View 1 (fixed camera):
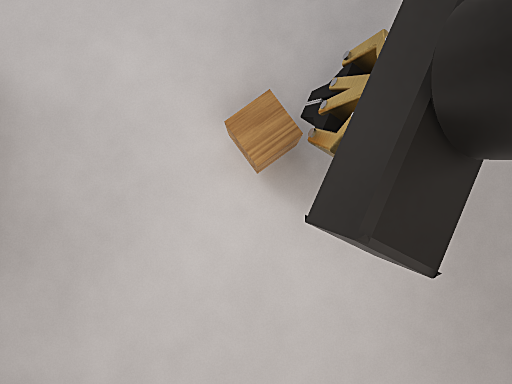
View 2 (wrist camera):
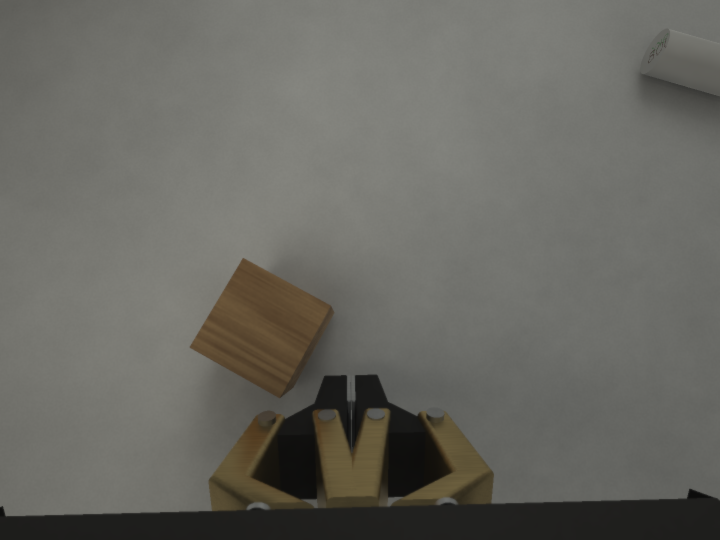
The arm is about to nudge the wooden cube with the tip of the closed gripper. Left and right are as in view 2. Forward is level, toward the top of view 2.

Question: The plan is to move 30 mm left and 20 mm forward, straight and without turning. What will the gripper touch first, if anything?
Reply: The wooden cube
